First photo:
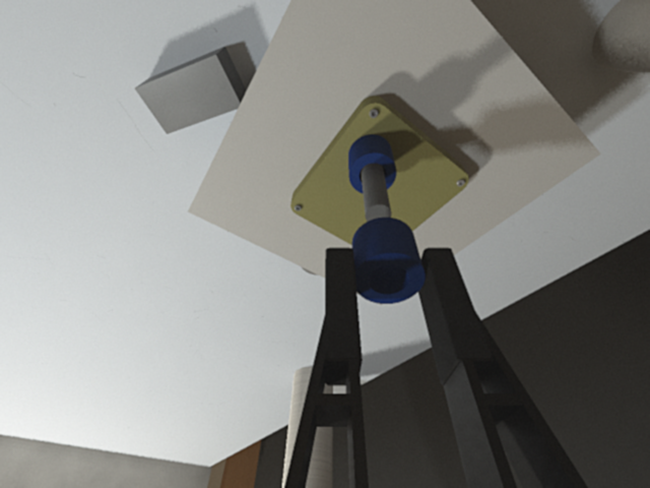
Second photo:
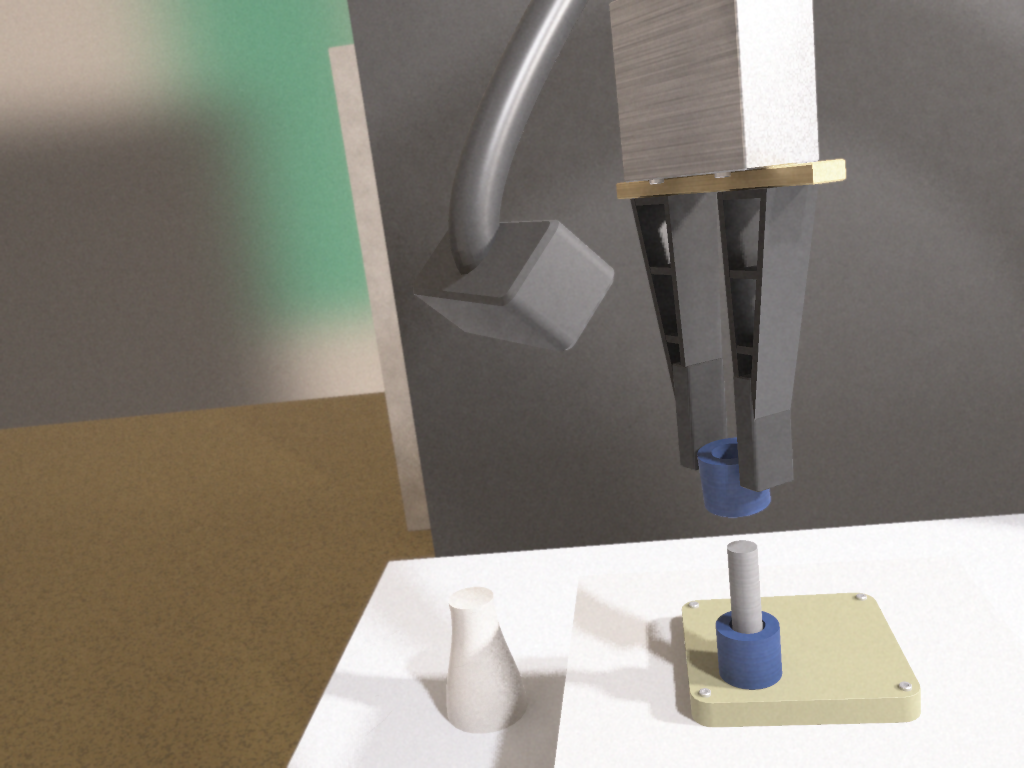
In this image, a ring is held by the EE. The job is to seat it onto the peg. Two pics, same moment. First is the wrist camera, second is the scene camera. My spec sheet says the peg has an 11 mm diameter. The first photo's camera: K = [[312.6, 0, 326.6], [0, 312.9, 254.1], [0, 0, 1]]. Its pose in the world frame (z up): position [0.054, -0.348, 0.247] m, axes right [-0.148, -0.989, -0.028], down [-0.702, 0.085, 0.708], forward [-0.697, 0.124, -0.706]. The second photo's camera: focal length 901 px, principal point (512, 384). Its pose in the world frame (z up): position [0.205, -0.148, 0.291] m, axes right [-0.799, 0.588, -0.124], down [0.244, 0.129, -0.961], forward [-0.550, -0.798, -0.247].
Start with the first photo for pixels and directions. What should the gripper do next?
Swing the ring's back end 5.5° further from the camera, pivoting on its leading end. Then guide it straight on.
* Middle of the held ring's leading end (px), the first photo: (382, 242)
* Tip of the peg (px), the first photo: (378, 215)
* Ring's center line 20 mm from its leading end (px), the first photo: (388, 279)
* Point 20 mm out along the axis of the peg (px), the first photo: (383, 248)
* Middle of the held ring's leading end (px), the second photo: (737, 502)
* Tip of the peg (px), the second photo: (742, 546)
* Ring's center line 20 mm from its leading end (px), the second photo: (730, 451)
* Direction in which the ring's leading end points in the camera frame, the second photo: [0.20, 0.93, 0.30]
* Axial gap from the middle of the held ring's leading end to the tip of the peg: 18 mm
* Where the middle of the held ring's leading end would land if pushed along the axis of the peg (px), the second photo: (740, 547)
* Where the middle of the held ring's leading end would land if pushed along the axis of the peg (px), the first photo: (378, 213)

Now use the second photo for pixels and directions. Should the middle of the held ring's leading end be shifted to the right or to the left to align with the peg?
Right

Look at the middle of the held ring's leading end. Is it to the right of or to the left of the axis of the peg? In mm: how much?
Left, 1 mm
